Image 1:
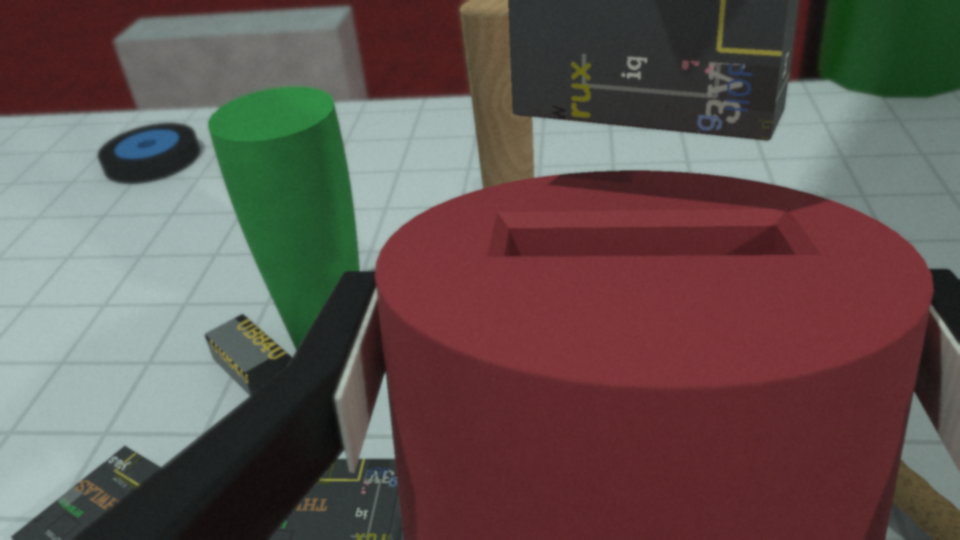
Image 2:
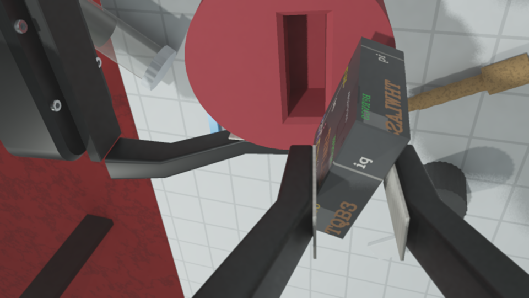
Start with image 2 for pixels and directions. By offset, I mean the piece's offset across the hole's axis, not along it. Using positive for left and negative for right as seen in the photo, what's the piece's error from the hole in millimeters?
-16.3 mm
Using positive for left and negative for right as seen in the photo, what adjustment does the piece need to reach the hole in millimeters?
+16.3 mm
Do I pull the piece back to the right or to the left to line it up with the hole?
left
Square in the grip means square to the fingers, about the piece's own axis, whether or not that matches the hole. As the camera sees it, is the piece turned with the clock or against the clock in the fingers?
with
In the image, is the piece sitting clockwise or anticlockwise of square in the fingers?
clockwise
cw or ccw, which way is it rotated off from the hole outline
cw
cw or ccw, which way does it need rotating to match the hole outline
ccw
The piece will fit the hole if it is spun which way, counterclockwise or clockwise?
counterclockwise
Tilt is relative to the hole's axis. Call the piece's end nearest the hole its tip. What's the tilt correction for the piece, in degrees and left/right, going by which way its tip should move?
6° left
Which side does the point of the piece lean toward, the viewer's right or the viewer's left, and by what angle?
The viewer's right, 6°
